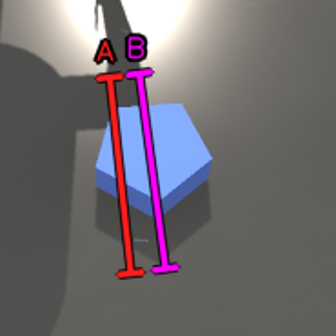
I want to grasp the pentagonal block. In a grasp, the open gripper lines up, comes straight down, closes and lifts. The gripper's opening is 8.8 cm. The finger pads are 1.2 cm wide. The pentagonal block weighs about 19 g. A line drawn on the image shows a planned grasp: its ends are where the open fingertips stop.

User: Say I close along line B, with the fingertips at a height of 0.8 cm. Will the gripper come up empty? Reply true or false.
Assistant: false
